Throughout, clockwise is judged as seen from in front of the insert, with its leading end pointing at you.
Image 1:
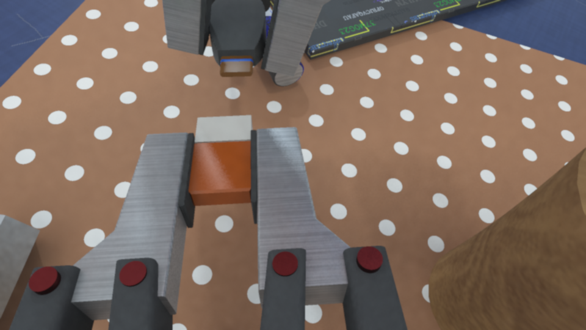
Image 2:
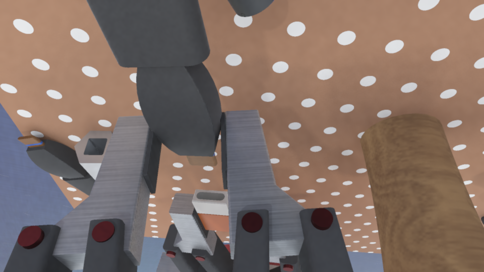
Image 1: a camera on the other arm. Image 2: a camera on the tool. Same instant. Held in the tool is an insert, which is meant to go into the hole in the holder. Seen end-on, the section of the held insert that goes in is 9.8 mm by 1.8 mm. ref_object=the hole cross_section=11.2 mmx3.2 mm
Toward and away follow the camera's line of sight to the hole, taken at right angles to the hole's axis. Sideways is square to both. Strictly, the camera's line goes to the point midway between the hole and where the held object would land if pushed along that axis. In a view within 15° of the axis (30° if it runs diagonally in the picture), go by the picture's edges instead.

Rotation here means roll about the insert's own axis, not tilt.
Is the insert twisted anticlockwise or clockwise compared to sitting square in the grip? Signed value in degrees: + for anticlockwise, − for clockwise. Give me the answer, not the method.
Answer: +12
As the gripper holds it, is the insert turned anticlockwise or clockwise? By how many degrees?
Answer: anticlockwise, 12°
